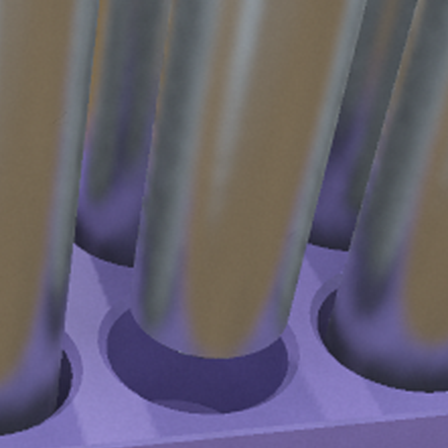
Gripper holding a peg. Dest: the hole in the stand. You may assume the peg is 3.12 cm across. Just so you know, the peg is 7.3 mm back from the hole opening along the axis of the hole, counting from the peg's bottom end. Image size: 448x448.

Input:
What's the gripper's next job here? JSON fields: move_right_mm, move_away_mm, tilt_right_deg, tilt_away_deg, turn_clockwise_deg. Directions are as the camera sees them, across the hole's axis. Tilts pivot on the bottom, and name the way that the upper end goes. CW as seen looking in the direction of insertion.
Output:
{"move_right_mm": -0.5, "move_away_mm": -1.3, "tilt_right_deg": 0, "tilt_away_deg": 0, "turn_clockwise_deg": 0}
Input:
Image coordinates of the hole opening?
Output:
[198, 344]
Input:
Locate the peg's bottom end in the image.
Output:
[207, 312]
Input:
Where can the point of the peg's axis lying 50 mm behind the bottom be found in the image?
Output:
[251, 85]
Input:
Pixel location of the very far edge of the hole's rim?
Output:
[209, 288]
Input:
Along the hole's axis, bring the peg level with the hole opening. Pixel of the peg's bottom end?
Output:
[201, 341]
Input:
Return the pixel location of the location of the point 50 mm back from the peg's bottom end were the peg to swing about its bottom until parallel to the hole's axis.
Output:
[252, 86]
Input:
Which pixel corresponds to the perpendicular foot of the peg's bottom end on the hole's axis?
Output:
[203, 316]
